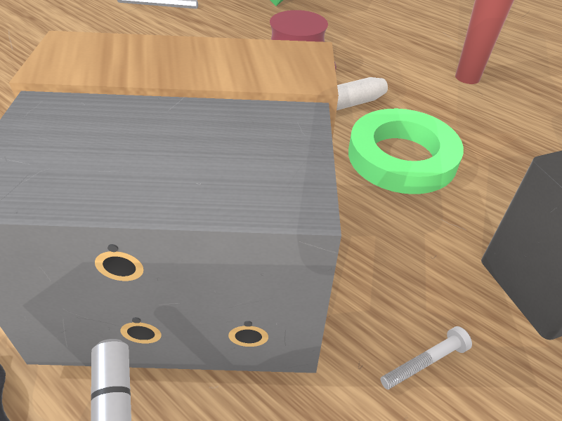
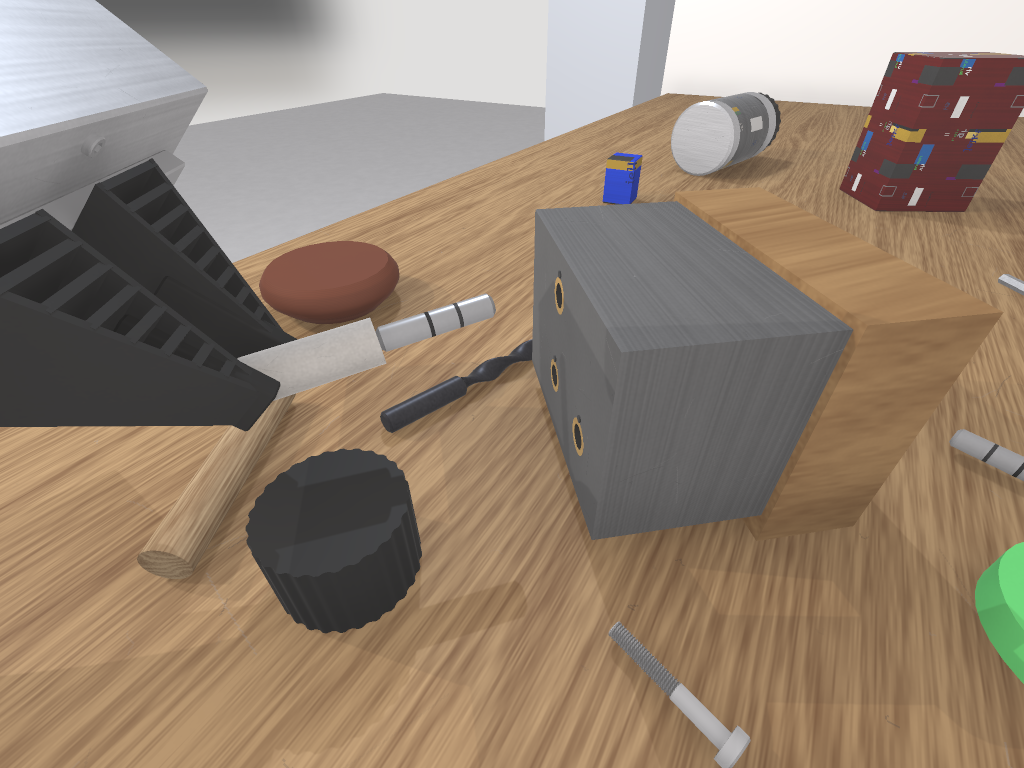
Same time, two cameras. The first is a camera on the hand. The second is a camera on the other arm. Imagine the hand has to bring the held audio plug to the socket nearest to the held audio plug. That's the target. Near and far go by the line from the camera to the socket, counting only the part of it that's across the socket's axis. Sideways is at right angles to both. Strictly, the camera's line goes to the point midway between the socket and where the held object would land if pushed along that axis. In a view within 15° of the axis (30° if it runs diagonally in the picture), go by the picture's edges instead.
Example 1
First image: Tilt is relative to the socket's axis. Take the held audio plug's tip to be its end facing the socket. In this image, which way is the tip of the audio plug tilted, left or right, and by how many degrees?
Left, 15 degrees
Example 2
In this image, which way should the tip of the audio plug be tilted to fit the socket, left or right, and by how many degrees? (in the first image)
Right, 15 degrees
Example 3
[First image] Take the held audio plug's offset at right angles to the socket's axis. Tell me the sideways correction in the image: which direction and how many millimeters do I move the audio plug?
Left, 2.6 mm
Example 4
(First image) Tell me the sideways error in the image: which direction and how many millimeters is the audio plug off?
Right, 2.6 mm
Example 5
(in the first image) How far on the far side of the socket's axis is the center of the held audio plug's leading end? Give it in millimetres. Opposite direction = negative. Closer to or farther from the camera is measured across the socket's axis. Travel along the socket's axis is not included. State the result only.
-1.8
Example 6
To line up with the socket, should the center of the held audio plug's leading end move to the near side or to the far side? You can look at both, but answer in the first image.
Far side
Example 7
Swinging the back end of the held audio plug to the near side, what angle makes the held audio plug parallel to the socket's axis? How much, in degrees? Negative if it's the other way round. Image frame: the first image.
+1
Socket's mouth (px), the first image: (119, 266)
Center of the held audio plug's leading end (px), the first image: (110, 344)
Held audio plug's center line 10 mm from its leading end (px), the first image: (110, 399)
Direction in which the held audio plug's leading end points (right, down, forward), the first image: [-0.22, -0.77, 0.59]
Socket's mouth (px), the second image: (559, 295)
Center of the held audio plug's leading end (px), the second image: (492, 304)
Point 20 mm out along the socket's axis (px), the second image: (485, 301)
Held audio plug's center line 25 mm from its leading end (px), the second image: (398, 334)
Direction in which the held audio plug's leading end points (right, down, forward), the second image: [0.91, -0.33, 0.24]
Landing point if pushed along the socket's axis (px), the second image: (562, 298)
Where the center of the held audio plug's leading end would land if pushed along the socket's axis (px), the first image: (133, 264)
